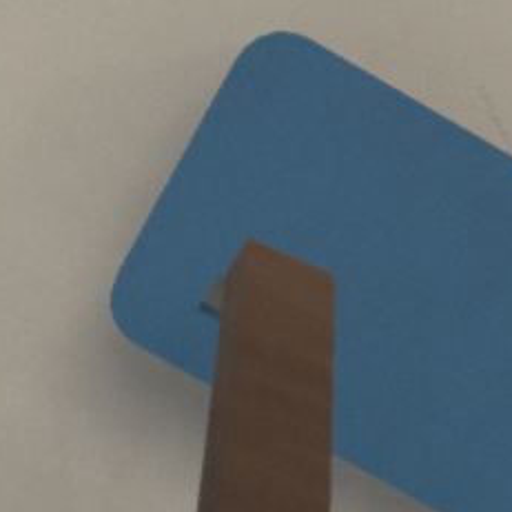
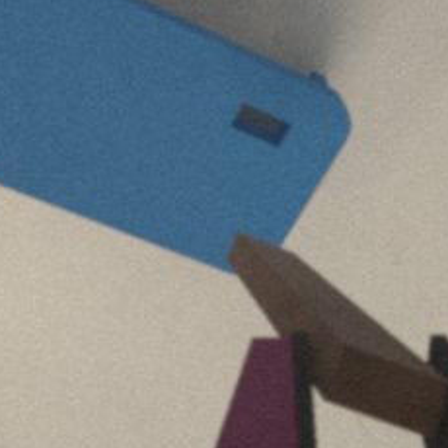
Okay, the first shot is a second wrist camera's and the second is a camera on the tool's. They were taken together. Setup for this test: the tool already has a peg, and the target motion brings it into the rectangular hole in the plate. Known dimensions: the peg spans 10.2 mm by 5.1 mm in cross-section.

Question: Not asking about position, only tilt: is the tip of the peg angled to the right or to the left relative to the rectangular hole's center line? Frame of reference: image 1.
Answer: Right
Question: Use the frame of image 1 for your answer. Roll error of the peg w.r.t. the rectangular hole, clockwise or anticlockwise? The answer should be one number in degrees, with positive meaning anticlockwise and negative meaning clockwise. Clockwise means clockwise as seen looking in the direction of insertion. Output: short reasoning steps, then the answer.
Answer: Across its tip, its midline runs from (237, 255) to (323, 292)
Matched to the rectangular hole, that would run from (238, 253) to (322, 294)
So it's rolled about 3° anticlockwise
Final answer: 3
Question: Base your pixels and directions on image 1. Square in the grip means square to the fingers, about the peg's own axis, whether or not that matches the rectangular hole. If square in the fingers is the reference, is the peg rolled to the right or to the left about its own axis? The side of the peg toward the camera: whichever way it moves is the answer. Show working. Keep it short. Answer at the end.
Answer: Across its tip, its midline runs from (237, 255) to (323, 292)
Square in the fingers, that would run from (232, 269) to (329, 279)
So it's rolled about 21° to the right
Final answer: Right
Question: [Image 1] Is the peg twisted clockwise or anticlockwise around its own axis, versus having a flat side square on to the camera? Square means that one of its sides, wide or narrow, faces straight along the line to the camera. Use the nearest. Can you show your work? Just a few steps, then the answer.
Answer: Across its tip, its midline runs from (237, 255) to (323, 292)
Square to the camera, that would run from (232, 272) to (329, 276)
So it's rolled about 24° clockwise
Final answer: Clockwise
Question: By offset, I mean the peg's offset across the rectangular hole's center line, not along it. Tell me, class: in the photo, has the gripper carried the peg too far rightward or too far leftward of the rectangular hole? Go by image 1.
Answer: It has carried it too far rightward.
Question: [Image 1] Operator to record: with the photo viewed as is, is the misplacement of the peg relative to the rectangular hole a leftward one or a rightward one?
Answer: Rightward
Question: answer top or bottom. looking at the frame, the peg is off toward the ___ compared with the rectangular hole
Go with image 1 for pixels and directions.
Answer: top
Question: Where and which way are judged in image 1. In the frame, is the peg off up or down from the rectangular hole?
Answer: up
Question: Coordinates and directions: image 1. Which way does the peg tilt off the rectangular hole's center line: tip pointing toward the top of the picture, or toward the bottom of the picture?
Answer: Up
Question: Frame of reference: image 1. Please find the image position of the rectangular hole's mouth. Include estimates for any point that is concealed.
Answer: (243, 310)
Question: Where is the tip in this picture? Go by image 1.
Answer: (280, 274)
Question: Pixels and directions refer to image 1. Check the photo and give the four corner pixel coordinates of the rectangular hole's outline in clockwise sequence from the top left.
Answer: (218, 273), (289, 312), (267, 348), (197, 309)
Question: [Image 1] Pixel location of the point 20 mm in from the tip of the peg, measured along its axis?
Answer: (271, 399)
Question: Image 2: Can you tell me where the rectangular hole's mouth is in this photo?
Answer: (261, 125)
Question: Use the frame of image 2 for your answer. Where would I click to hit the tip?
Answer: (260, 256)
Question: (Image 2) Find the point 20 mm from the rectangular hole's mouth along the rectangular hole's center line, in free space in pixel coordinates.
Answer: (273, 175)
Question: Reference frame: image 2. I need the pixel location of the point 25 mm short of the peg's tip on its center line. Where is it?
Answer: (286, 284)
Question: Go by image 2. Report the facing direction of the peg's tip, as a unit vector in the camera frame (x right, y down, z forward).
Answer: [-0.14, -0.05, 0.99]
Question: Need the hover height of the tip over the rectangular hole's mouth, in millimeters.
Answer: 28.2
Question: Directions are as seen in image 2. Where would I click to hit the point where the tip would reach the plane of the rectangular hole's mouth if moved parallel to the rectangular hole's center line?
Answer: (245, 176)
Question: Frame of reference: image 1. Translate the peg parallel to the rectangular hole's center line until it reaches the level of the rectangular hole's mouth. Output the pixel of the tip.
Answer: (272, 228)
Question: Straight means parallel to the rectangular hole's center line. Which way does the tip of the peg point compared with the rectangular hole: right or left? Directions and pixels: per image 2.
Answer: Left
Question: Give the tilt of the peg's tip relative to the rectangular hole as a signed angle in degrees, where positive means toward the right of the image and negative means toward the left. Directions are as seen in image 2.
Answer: -7°
